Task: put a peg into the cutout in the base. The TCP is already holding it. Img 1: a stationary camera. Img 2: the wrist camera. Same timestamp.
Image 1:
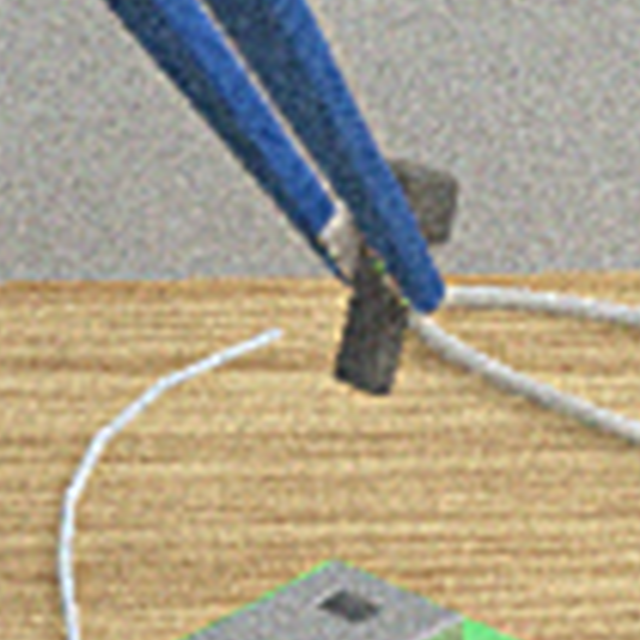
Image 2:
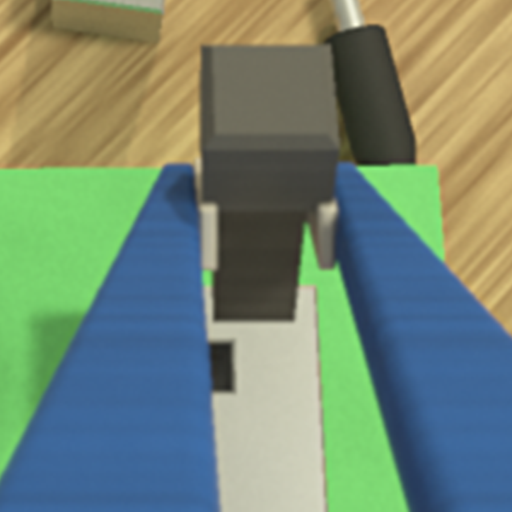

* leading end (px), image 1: (361, 387)
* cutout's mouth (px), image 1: (347, 605)
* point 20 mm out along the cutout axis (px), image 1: (345, 495)
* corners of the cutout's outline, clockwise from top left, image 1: (312, 603), (339, 588), (382, 608), (355, 623)
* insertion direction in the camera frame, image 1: [-0.06, 0.88, 0.46]
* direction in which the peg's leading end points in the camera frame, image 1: [-0.23, 0.96, 0.16]
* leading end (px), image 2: (252, 301)
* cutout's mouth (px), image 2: (194, 366)
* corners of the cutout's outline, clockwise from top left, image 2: (155, 342), (231, 341), (233, 391), (156, 392)
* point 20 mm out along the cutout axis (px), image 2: (204, 338)
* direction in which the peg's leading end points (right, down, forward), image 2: [0.01, 0.65, 0.76]
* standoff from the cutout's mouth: 40 mm
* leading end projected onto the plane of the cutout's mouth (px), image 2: (223, 364)
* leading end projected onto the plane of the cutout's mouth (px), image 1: (365, 613)

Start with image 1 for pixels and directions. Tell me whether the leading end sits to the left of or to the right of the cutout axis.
right

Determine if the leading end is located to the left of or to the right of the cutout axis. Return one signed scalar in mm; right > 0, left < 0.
3

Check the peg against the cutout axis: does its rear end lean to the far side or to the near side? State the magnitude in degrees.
16° to the far side

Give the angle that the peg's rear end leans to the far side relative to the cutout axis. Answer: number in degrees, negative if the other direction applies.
16

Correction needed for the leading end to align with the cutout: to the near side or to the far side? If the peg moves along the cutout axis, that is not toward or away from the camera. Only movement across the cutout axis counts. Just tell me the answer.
far side

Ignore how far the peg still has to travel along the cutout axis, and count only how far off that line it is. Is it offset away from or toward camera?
Toward

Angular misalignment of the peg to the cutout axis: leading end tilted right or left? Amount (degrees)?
13° left

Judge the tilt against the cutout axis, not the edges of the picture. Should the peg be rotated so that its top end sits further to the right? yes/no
no

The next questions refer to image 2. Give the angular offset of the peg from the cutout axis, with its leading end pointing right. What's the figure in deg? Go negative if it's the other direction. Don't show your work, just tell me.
2

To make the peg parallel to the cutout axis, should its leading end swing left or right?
left
